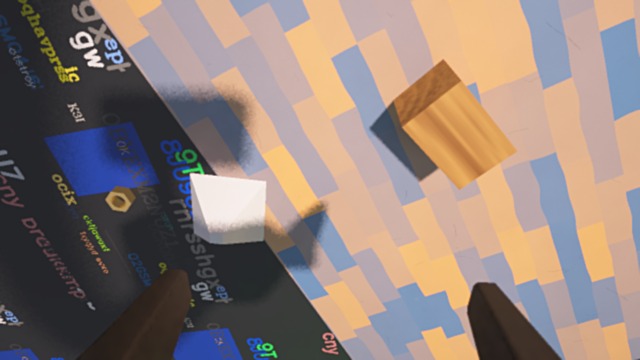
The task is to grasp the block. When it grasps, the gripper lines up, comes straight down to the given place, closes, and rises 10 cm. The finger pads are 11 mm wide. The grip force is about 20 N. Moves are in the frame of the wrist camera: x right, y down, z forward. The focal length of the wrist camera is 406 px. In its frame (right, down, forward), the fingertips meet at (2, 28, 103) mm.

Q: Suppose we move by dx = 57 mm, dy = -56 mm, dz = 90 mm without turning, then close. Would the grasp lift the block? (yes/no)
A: yes
